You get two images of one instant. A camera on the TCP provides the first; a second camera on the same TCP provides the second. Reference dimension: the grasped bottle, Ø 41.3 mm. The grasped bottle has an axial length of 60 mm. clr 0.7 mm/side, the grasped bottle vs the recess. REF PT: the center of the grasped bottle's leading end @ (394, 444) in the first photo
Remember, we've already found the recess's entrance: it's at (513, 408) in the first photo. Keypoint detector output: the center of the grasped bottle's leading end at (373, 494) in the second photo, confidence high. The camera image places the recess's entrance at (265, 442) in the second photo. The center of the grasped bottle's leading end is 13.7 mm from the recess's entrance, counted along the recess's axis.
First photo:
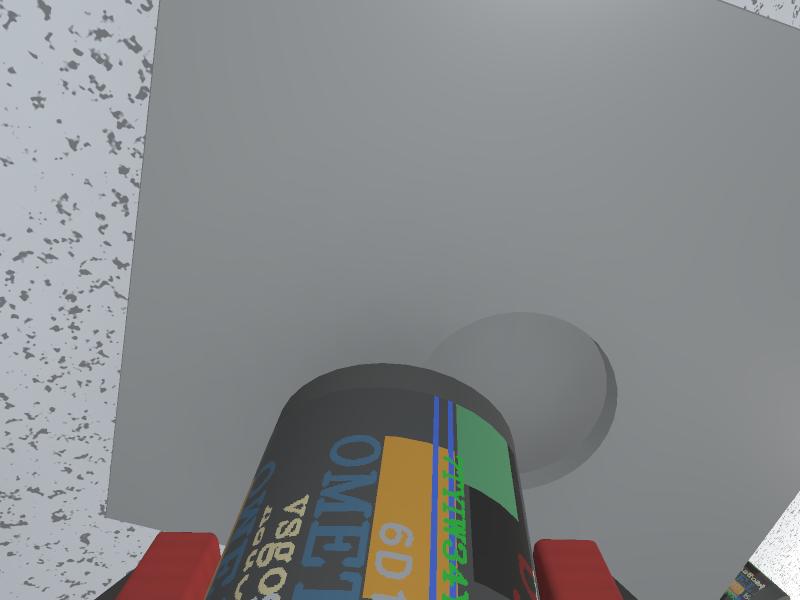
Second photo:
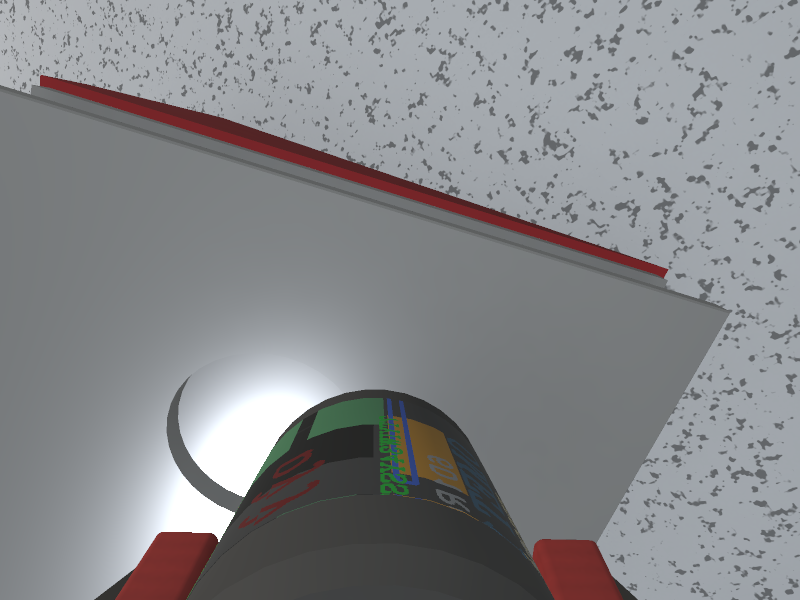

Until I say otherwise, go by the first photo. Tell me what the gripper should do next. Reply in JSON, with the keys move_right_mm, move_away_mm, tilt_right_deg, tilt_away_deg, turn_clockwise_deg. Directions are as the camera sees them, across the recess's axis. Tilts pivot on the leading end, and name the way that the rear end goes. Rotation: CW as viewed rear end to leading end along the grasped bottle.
{"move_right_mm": 23.6, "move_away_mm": 5.9, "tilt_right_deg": 7, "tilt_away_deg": -13, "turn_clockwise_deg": 0}
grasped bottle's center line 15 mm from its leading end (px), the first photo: (385, 525)
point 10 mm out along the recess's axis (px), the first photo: (525, 437)
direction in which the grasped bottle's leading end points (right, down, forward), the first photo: [0.08, -0.54, 0.84]
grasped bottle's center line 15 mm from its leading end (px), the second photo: (372, 545)
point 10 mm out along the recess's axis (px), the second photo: (250, 474)
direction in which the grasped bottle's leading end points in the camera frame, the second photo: [-0.05, -0.08, 1.00]
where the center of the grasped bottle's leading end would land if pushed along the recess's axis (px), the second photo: (377, 447)
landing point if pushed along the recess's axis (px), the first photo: (396, 402)
